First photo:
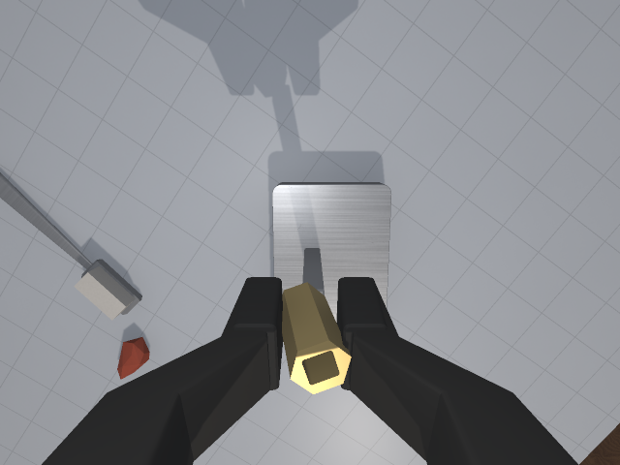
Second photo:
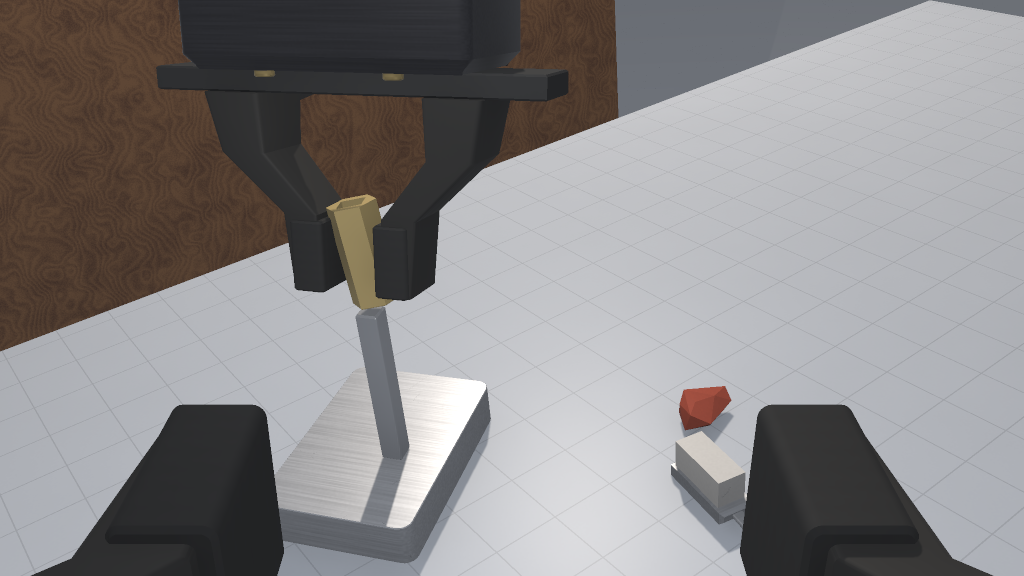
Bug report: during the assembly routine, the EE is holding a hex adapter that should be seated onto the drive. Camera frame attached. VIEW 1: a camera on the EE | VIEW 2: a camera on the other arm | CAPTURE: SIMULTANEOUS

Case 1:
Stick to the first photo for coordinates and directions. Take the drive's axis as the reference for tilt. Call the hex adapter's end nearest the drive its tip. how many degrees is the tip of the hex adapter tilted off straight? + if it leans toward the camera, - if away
+7°
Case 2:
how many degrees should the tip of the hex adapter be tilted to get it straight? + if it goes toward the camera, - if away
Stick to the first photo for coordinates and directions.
-7°
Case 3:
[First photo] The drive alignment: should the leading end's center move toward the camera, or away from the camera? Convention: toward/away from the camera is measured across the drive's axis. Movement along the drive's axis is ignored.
away
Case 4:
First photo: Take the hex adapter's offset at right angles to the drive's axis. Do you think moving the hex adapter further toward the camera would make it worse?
Yes
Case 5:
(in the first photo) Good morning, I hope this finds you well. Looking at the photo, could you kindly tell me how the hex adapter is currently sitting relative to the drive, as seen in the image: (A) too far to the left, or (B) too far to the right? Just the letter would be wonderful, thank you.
A
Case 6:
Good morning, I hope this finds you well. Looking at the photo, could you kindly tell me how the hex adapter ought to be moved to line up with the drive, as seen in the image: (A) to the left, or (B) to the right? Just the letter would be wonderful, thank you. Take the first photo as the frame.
B
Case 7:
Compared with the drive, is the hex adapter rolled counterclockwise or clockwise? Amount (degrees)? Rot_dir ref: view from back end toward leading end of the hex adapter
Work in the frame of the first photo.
17 degrees counterclockwise
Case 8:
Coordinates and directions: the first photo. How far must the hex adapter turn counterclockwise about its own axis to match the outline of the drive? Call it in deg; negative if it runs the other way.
-17
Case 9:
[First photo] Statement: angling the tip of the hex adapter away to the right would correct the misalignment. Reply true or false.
true
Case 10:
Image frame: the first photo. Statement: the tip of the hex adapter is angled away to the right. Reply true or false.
false
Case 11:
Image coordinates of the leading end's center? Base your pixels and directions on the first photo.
(301, 303)
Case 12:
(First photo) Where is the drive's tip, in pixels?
(313, 300)
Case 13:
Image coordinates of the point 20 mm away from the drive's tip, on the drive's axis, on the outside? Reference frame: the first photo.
(313, 332)
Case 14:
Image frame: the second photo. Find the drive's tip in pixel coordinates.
(370, 310)
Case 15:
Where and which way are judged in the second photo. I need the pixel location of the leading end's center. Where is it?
(377, 299)
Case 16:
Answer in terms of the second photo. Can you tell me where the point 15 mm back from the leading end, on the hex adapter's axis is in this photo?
(363, 247)
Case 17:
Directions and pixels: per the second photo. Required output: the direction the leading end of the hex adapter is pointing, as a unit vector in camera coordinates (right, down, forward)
[0.20, 0.92, 0.35]
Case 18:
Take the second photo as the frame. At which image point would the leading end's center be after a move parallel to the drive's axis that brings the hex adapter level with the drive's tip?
(379, 312)
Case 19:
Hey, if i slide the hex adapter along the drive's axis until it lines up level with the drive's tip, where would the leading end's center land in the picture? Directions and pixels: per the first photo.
(301, 298)
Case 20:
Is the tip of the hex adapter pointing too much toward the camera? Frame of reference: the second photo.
Yes
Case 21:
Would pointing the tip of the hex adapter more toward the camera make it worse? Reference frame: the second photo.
Yes
